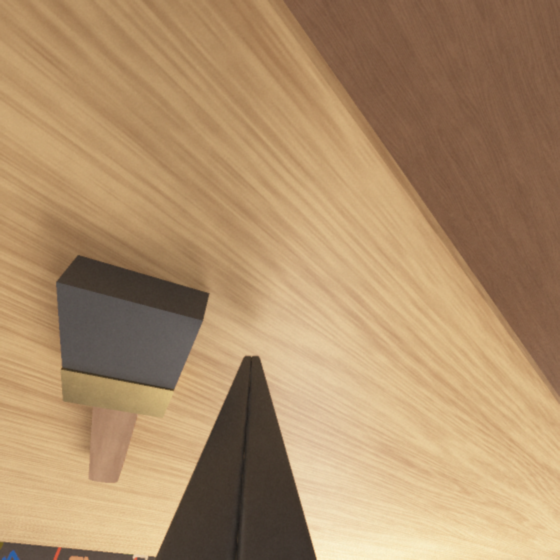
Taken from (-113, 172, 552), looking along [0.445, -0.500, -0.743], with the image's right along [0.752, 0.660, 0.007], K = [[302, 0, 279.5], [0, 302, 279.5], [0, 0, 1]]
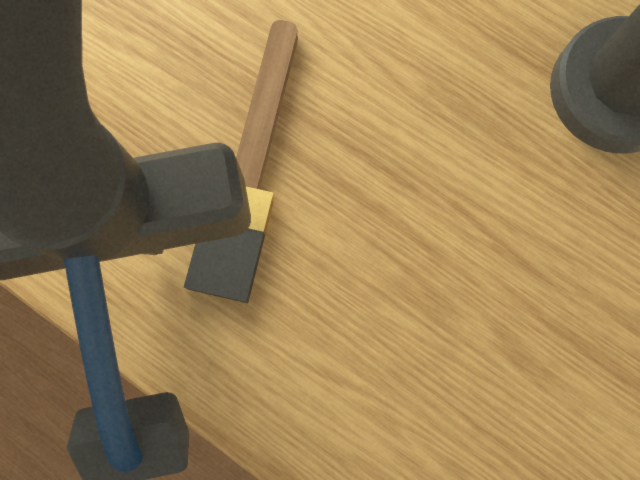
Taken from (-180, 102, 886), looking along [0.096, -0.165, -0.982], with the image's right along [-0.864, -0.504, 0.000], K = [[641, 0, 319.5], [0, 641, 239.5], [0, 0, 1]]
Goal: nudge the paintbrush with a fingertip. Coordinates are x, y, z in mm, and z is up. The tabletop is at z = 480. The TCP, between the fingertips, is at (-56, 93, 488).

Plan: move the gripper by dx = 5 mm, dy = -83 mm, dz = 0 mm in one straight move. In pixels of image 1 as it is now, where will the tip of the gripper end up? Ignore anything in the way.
(161, 431)

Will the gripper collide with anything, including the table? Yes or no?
No
